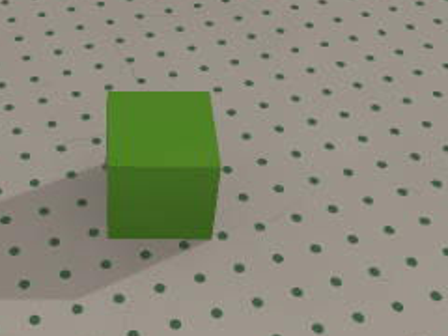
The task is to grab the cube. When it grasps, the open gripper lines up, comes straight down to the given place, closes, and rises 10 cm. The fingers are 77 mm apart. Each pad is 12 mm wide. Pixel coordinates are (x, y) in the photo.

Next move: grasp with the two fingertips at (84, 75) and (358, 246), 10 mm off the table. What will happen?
It slips out as the fingers close.
